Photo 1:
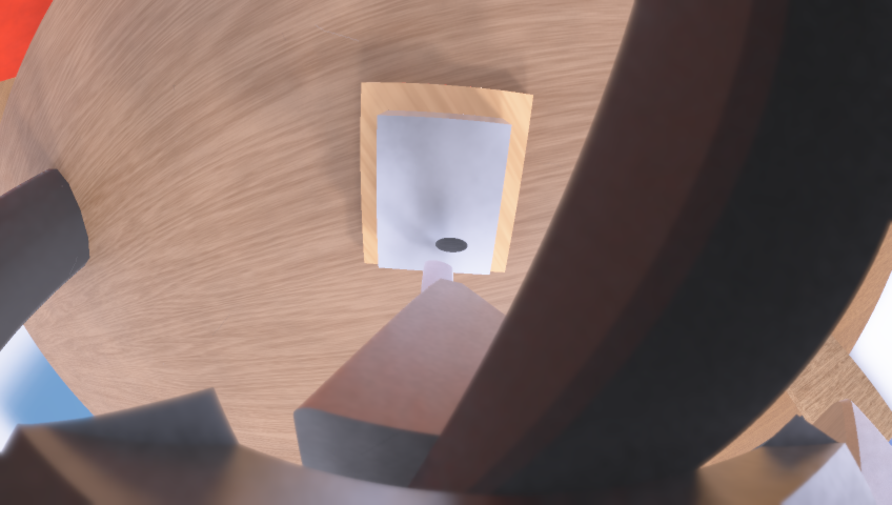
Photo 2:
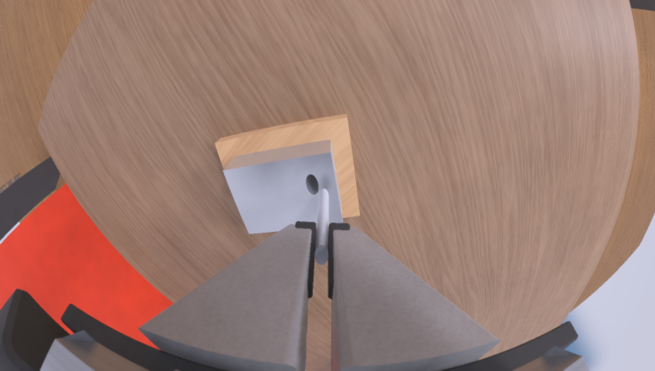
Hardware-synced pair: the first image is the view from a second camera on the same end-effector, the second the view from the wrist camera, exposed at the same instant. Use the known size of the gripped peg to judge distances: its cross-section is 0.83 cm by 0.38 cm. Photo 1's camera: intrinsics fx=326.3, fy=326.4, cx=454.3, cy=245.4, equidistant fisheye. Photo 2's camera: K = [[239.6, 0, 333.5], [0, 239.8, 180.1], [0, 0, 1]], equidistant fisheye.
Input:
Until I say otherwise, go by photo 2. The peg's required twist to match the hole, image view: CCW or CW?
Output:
CCW

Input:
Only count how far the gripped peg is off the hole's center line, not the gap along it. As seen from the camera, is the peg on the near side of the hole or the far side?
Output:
far

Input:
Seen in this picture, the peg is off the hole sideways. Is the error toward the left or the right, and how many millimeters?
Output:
Toward the right, 4.8 mm

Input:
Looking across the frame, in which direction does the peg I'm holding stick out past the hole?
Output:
To the right.
